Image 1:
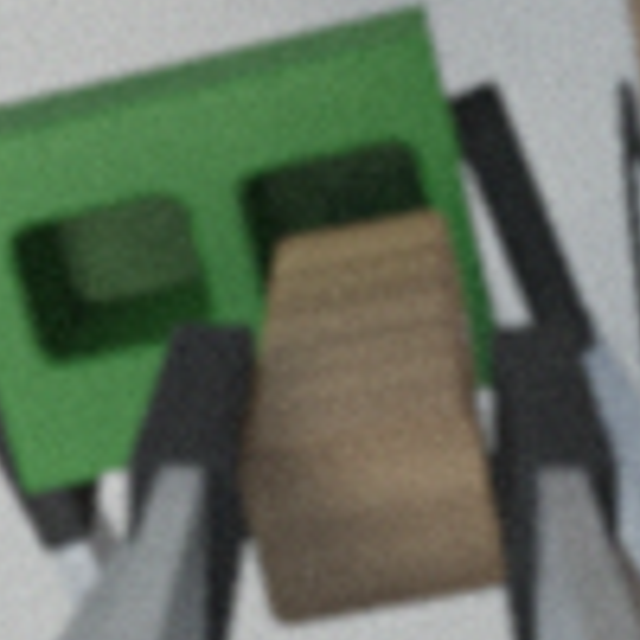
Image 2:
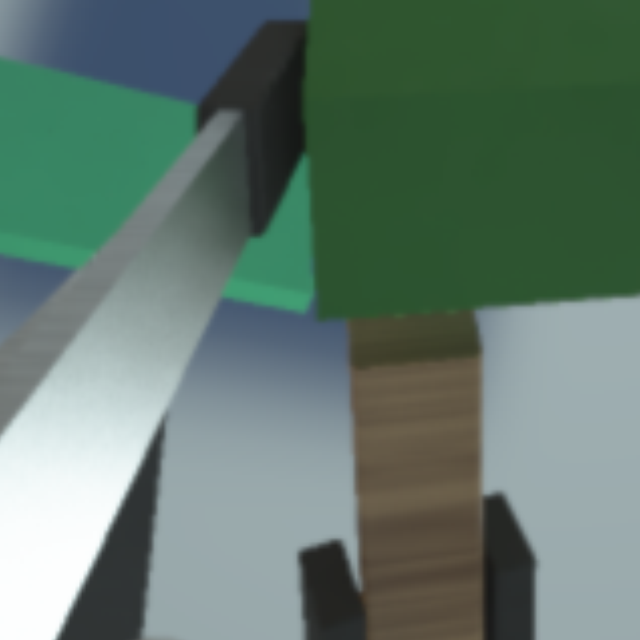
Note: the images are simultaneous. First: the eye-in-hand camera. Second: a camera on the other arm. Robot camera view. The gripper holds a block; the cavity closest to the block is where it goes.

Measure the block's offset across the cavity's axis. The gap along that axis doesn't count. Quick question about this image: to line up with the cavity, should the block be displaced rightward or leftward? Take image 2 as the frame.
It should be displaced rightward.
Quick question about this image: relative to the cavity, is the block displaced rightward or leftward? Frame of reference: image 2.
It's displaced leftward.
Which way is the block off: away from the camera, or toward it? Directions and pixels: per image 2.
toward
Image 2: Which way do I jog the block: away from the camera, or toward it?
away
